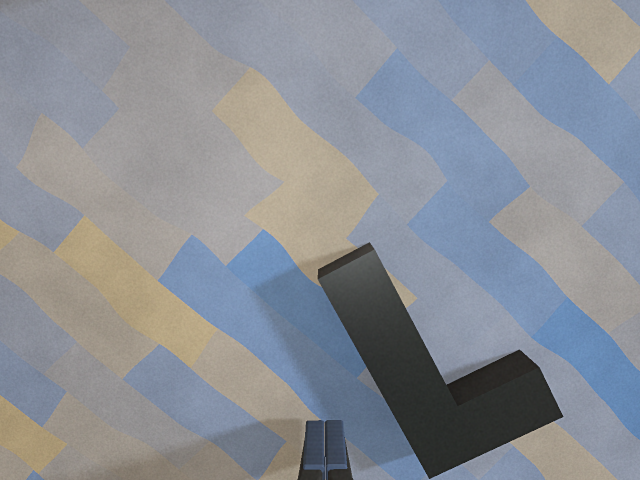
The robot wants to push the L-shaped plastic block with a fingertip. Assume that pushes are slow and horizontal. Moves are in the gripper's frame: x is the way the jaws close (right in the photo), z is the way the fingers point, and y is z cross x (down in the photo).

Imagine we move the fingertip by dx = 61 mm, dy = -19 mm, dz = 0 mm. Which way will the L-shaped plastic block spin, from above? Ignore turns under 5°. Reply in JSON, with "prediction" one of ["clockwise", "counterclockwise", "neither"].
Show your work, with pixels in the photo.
The push goes from (324, 444) to (479, 399).
In the photo, it goes mostly right.
The center of mass is at (427, 371).
The push's line passes below the center of mass.
Pushing right, below the center of mass, turns it counterclockwise.
Answer: {"prediction": "counterclockwise"}

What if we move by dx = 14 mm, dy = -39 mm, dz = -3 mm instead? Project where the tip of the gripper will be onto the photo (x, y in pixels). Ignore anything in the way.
(362, 356)

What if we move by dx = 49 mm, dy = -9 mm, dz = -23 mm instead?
(470, 463)
